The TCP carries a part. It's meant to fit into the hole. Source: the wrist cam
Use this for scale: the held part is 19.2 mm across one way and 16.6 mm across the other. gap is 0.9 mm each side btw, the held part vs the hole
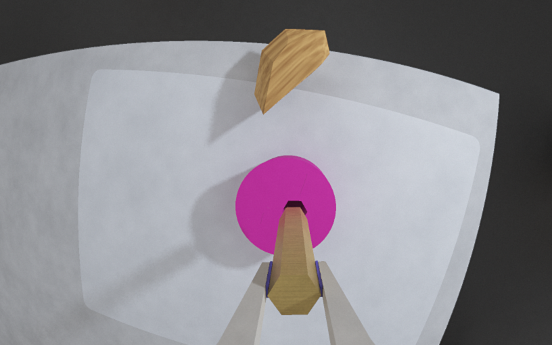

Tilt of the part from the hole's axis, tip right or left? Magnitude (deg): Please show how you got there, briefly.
Tip at (293, 219)
50 mm back along its center line: (293, 243)
If it were straight, that would be at (290, 242)
The difference has a component of 3.5 px right
At about 1.9 px/mm, that's 3.5 / 1.9 = 1.8 mm
Its tail end leans asin(1.8 / 50) = 2° that way, so its tip points left
=> Left, 2°
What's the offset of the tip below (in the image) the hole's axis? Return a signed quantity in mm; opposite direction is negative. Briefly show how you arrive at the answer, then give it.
Tip at (293, 219), hole at (294, 211)
Gap along the axis ≈ 41.6 mm
Pushed straight in, it lands at (294, 206)
Its miss has a component of 5.1 px up in the image
Scale that way ≈ 1.18 px/mm
Offset = 5.1 / 1.18 = 4.3 mm
=> -4.3
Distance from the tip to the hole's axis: 4.3 mm
